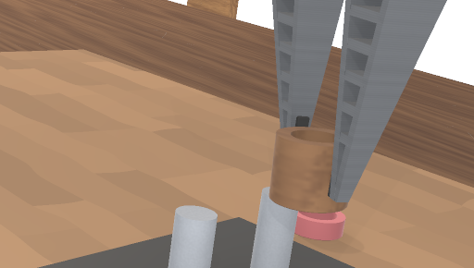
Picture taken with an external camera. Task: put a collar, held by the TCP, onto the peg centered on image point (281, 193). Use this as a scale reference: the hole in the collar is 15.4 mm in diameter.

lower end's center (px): (307, 200)
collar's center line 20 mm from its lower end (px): (315, 138)
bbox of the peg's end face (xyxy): [262, 186, 300, 199]
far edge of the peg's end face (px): (282, 187)
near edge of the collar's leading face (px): (306, 212)
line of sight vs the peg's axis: 72 deg
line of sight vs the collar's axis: 73 deg
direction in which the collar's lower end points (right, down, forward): [-0.07, 0.96, 0.26]
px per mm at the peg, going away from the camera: 0.9
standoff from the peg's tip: 3.3 mm
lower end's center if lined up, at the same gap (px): (282, 183)
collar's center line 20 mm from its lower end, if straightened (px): (318, 139)
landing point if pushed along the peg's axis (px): (306, 210)

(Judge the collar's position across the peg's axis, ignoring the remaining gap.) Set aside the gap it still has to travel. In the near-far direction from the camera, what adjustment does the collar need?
Move it farther from the camera.

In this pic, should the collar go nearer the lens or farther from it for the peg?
Farther

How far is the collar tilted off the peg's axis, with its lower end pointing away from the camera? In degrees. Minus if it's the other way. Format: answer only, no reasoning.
-1

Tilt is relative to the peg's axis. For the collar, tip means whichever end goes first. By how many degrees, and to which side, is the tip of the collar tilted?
3° to the right

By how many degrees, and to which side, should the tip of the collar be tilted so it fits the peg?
3° to the left
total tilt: 3 deg
